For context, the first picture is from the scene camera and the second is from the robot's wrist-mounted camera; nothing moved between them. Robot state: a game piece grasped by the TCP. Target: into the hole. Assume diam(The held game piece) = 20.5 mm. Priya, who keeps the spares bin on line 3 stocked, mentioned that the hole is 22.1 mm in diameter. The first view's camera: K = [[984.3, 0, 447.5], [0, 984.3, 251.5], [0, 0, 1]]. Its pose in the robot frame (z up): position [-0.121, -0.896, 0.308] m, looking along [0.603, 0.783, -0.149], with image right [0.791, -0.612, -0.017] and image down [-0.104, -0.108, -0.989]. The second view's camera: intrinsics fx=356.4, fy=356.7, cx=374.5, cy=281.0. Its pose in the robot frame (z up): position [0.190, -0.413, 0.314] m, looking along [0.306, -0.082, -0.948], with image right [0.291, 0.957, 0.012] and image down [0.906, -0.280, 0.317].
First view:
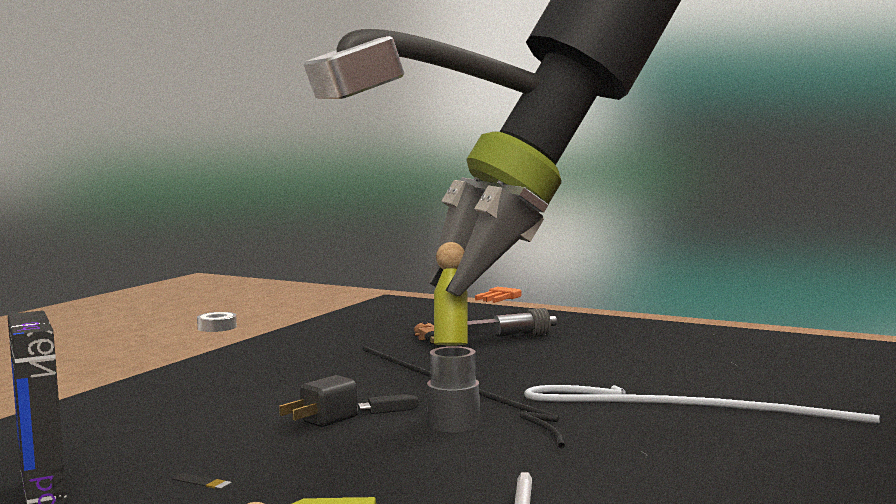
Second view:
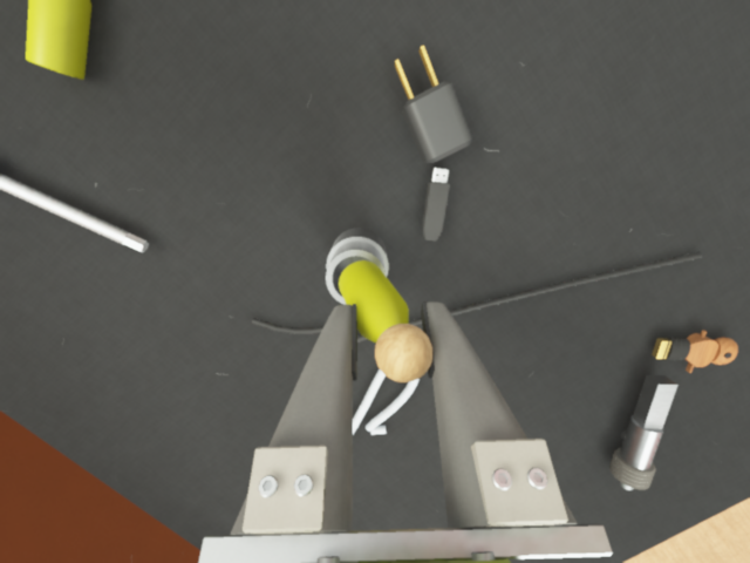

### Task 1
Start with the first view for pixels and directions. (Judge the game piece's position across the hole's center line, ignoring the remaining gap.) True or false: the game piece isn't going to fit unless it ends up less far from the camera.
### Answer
True
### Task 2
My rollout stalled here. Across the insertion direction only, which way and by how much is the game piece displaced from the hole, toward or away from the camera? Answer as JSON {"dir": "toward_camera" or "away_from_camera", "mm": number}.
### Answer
{"dir": "away_from_camera", "mm": 2.1}
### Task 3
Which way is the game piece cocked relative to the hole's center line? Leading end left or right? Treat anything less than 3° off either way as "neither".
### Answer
neither
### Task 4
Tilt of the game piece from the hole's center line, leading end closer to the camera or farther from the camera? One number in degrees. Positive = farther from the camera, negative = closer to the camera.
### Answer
-17.5
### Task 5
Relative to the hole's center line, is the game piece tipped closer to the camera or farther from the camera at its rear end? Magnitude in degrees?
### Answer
17.5° farther
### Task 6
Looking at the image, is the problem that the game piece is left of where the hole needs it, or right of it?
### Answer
It's left of it.
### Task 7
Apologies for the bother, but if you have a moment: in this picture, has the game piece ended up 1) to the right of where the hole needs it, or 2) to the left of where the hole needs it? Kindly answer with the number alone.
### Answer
2
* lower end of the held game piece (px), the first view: [450, 344]
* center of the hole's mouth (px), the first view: [452, 351]
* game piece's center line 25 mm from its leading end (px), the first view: [450, 303]
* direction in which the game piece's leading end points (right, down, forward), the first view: [0.00, 0.99, -0.16]
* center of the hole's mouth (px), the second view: [356, 279]
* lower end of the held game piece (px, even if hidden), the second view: [361, 281]
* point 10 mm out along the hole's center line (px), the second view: [355, 286]
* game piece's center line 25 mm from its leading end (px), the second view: [377, 308]
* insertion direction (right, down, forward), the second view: [-0.01, -0.32, 0.95]
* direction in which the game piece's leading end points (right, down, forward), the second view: [-0.29, -0.42, 0.86]
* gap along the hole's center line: 4.3 mm
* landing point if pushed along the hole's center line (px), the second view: [361, 278]
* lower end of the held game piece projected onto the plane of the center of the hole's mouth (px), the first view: [450, 351]
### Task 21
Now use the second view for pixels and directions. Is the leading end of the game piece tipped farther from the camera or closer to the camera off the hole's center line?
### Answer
closer
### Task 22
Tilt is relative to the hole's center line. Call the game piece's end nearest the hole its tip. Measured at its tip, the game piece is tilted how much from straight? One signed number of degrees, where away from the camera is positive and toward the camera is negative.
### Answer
-5.7°
